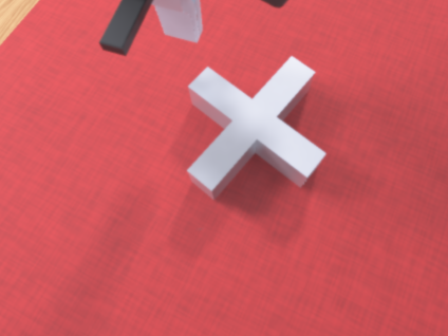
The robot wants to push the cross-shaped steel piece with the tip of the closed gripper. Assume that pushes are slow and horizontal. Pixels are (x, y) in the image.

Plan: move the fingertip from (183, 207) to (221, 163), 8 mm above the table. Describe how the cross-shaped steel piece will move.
It slides along with almost no turn.
